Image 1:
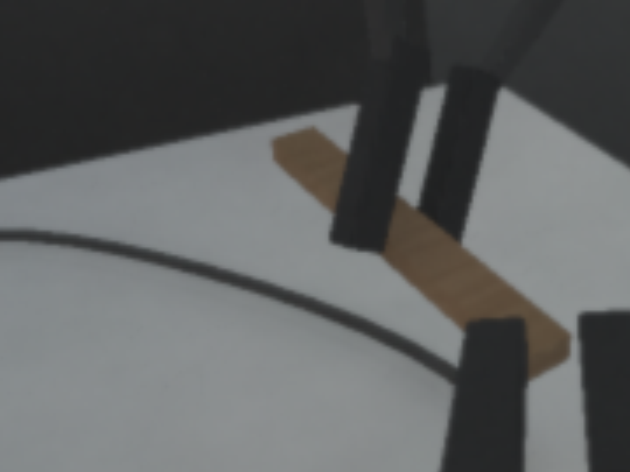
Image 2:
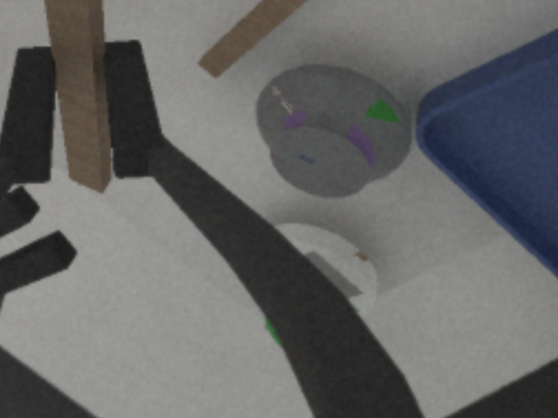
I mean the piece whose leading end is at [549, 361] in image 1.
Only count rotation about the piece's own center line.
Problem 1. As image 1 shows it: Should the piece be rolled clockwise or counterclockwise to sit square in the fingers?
Clockwise
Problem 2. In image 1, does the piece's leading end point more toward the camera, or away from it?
Toward
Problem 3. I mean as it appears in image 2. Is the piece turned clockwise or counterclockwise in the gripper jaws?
Clockwise
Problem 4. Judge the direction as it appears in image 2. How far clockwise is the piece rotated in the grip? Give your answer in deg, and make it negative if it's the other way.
31.0
